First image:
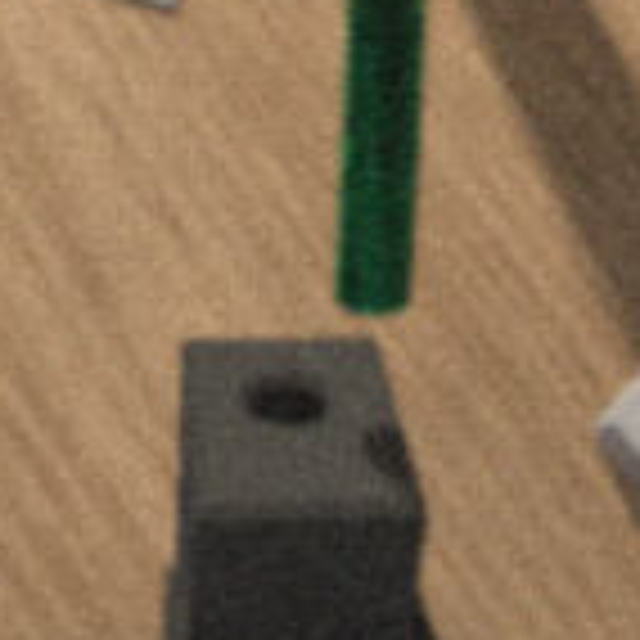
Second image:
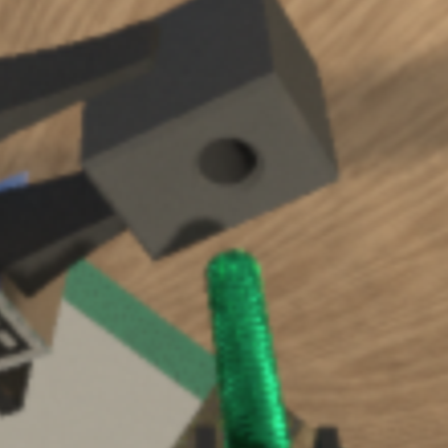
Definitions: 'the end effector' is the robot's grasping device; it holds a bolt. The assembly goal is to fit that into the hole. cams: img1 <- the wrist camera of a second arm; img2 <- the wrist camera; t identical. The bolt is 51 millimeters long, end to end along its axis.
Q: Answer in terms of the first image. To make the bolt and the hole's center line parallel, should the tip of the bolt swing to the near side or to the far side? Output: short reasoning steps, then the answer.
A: Tip at x=371, y=300
20 mm back along its center line: x=382, y=104
If it were straight, that would be at x=388, y=109
The difference has a component of 4.4 px to the far side
At about 4.09 px/mm, that's 4.4 / 4.09 = 1.1 mm
Its back end leans asin(1.1 / 20) = 3° that way, so its tip points to the near side
So: Far side
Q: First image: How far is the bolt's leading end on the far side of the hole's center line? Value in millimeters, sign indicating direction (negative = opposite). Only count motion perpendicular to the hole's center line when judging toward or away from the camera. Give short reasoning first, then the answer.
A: The first image: tip at x=371, y=300, hole at x=288, y=397
The second image: tip at x=231, y=269, hole at x=227, y=166
Let g be the gap along the axis, d the offset away from the first image's camera, and s the offset to the right in the first image
s ≈ 7.5 mm
In the first image it looks 9.8 mm out along the axis: 0.83 g + 0.55 d - 0.02 s = 9.8
In the second image it looks -0.6 mm across the axis (right is positive): 0.97 d + 0.24 s = -0.6
Solving: g = 13.6 mm, d = -2.5 mm
So: -2.5
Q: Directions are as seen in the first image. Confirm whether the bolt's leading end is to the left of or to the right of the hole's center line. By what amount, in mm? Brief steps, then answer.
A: Tip at x=371, y=300, hole at x=288, y=397
Gap along the axis ≈ 13.6 mm
Pushed straight in, it lands at x=360, y=416
Its miss has a component of 73.1 px right
Scale that way ≈ 9.75 px/mm
Offset = 73.1 / 9.75 = 7.5 mm
So: Right, 7.5 mm
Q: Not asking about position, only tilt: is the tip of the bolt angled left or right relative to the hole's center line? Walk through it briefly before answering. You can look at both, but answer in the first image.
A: Tip at x=371, y=300
20 mm back along its center line: x=382, y=104
If it were straight, that would be at x=388, y=109
The difference has a component of 6.3 px left
At about 10.89 px/mm, that's 6.3 / 10.89 = 0.6 mm
Its back end leans asin(0.6 / 20) = 2° that way, so its tip points right
So: Right
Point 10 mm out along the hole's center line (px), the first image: x=294, y=313
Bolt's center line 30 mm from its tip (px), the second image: x=254, y=422
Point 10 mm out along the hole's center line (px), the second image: x=231, y=210
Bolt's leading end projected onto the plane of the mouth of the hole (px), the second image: x=226, y=209
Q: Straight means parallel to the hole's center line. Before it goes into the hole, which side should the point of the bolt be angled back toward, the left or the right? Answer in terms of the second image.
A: It should be angled back toward the right.
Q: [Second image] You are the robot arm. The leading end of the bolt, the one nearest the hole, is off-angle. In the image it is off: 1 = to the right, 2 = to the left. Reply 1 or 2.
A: 2
